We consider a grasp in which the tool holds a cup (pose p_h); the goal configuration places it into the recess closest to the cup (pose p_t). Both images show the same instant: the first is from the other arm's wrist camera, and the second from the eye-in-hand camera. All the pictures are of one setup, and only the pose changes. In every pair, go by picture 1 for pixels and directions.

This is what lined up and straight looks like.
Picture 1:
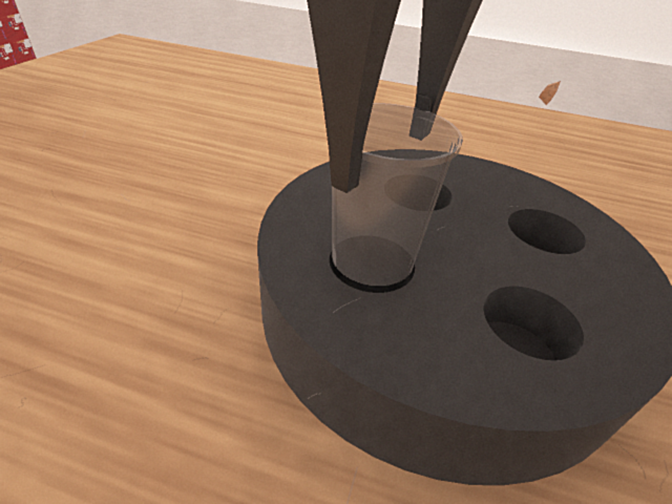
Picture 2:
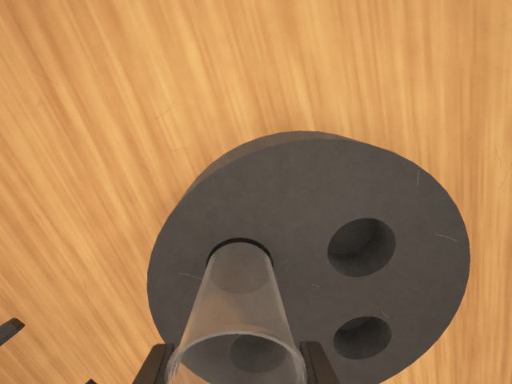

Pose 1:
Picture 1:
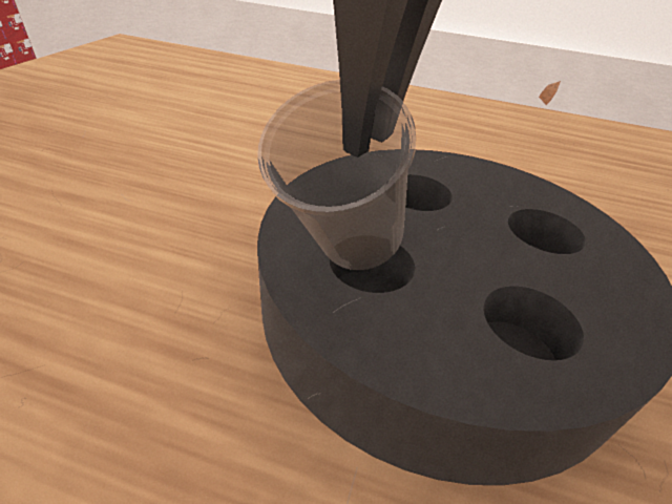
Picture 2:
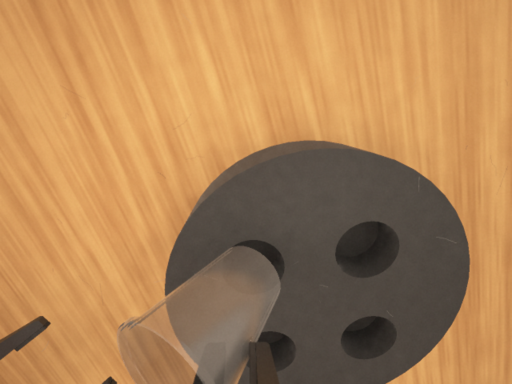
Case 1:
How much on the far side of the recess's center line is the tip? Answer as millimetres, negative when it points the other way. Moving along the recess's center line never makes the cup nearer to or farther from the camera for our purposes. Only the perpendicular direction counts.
0
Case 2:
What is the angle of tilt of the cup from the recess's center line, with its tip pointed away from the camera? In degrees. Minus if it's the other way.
+28

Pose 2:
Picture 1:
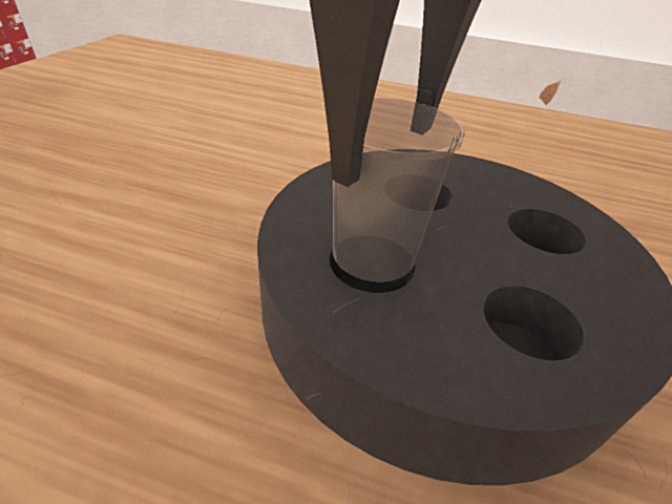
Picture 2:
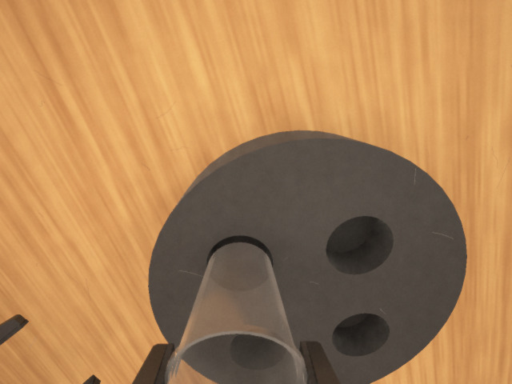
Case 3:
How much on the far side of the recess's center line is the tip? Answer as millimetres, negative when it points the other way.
0
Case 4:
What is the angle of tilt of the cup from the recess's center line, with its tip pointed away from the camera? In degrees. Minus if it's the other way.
0

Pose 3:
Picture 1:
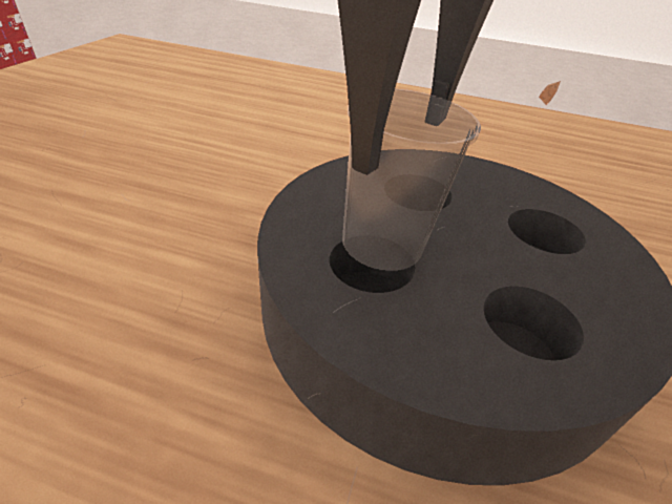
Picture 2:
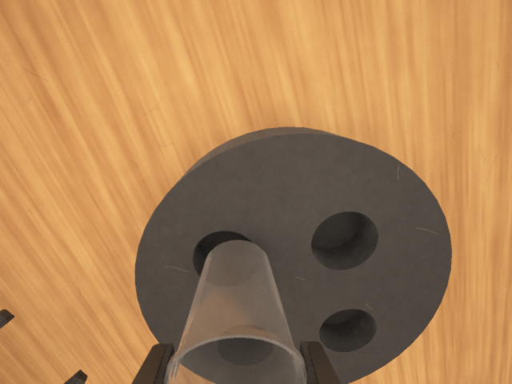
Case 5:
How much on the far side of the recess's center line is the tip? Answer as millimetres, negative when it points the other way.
+5
